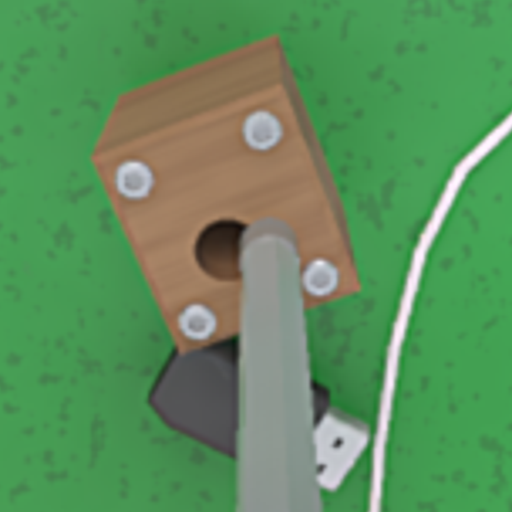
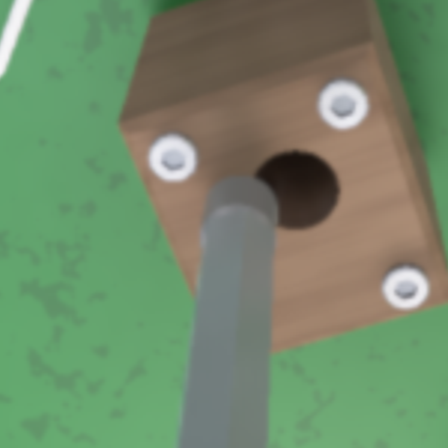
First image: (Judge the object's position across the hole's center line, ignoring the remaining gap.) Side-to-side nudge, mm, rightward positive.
-7 mm
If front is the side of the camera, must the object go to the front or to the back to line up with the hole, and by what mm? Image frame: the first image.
To the back, 2 mm.
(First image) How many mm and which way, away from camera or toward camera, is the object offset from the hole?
2 mm toward the camera.
